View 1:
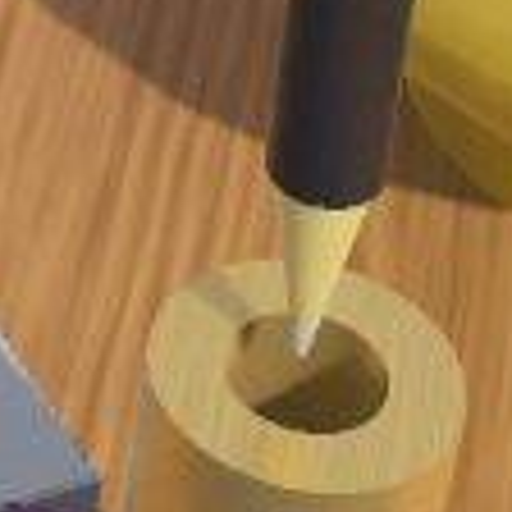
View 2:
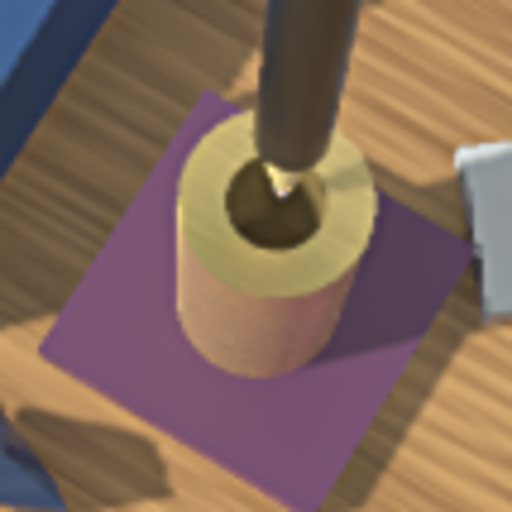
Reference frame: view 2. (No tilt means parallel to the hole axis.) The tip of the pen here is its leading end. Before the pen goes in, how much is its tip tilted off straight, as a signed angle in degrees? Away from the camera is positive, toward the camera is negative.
-2°
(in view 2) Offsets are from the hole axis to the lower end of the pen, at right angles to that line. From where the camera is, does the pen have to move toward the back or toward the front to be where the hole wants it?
front
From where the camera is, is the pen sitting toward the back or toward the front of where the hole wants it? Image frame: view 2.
back
